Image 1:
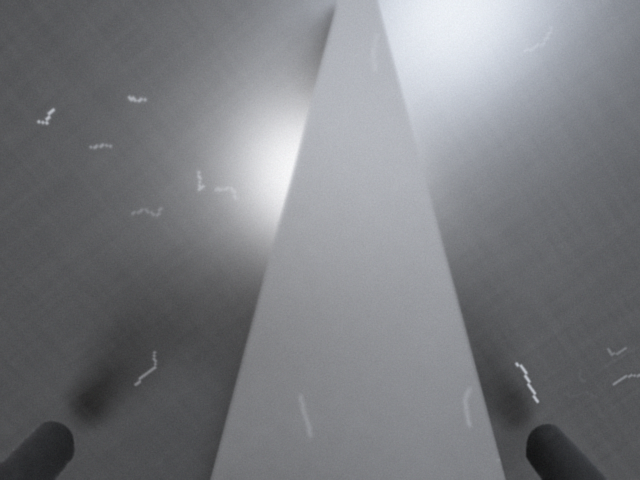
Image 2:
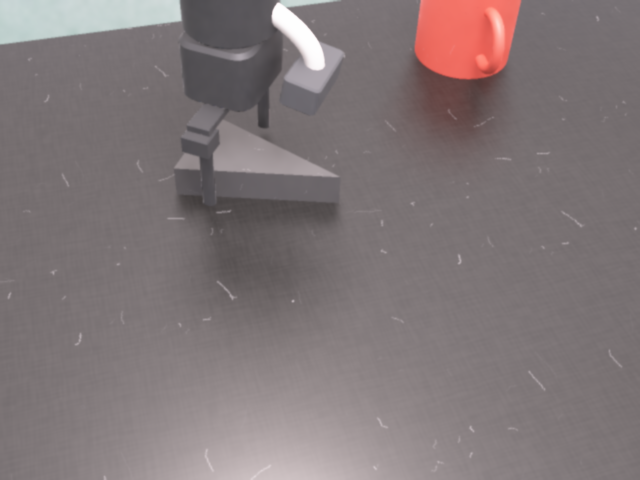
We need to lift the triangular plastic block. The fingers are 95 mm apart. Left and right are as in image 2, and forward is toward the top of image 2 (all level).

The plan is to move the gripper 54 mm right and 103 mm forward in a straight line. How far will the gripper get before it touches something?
About 12 mm
